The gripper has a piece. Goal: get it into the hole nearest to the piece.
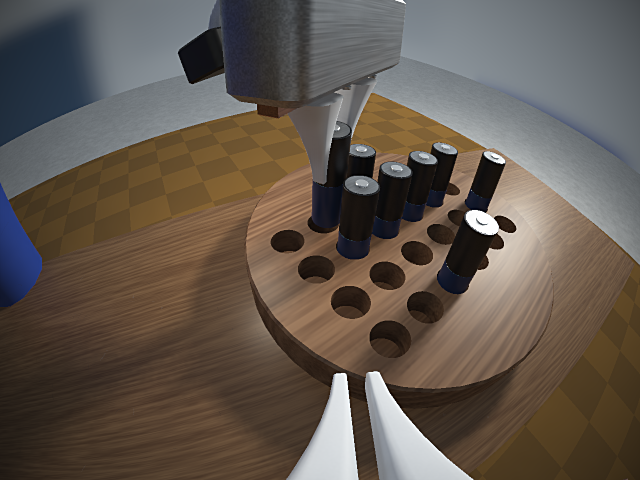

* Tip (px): (326, 217)
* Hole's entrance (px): (323, 222)
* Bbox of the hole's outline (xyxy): [307, 212, 339, 233]
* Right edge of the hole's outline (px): (339, 223)
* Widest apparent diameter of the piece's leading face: 30 px
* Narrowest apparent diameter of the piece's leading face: 22 px
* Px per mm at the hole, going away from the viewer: 0.9
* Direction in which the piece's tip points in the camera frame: [-0.03, 0.63, 0.77]
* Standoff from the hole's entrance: 6.3 mm
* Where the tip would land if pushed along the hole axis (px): (326, 224)
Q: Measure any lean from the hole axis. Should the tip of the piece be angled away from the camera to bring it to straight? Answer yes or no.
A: no
